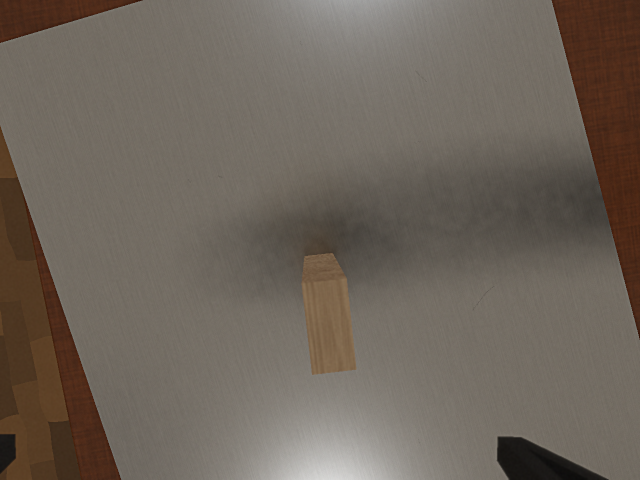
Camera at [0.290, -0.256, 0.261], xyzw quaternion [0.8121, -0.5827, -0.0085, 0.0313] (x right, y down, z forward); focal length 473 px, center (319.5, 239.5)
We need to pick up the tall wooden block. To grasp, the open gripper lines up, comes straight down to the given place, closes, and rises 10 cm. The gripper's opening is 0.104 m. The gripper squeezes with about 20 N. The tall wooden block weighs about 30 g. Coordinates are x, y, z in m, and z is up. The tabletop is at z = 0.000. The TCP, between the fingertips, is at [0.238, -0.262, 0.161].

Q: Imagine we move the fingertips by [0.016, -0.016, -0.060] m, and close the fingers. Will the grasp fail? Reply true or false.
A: true
